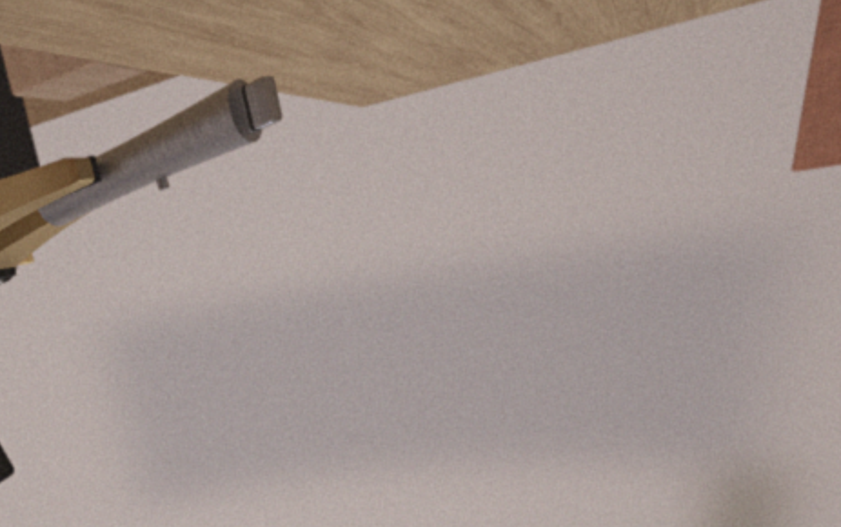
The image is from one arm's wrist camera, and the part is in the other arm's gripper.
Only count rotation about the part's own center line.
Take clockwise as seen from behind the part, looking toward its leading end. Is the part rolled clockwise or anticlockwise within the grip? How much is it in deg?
4.1° clockwise
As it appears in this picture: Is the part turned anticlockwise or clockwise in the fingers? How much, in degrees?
4.1° anticlockwise
